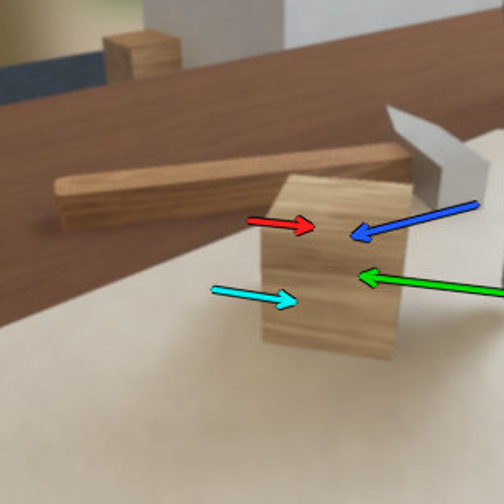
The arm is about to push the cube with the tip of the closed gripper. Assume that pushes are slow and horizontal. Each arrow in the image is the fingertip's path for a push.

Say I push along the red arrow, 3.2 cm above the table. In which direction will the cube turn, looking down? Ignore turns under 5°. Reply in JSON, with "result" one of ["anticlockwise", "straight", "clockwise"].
{"result": "clockwise"}
